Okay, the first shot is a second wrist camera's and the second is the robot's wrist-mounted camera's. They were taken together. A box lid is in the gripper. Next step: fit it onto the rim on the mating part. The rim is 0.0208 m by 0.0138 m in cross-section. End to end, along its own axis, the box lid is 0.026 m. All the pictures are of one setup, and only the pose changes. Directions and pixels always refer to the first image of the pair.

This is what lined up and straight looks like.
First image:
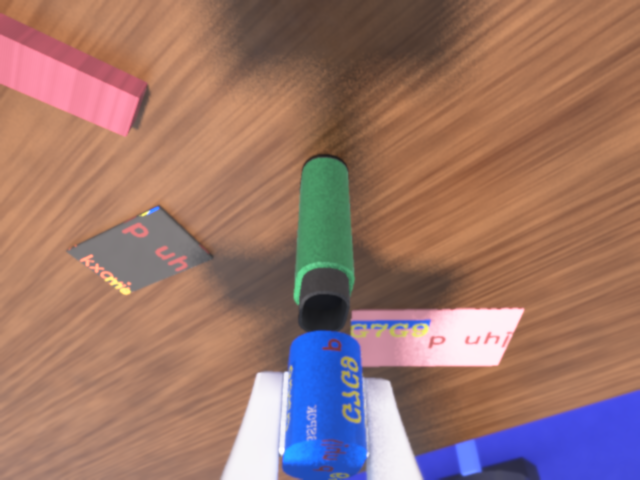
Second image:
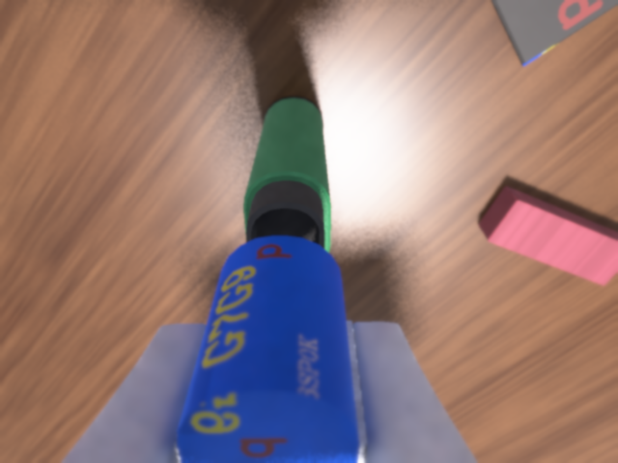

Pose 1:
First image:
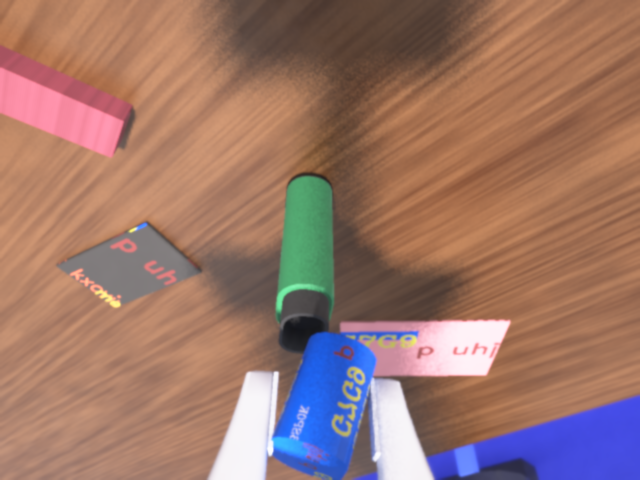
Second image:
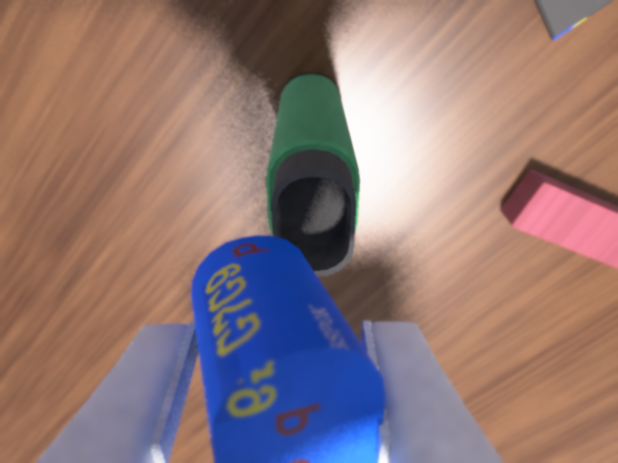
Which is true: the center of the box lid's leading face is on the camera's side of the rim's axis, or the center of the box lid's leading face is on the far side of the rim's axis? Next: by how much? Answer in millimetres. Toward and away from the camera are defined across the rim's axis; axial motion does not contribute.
7 mm to the camera's side
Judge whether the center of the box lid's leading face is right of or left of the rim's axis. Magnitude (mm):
10 mm right
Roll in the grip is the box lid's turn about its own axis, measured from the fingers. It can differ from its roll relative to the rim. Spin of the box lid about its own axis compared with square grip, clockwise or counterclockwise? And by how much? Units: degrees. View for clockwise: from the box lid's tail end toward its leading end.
1 degree counterclockwise
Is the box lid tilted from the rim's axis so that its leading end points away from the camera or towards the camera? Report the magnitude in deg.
5 degrees towards
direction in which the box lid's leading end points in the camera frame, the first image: [0.31, -0.71, 0.63]
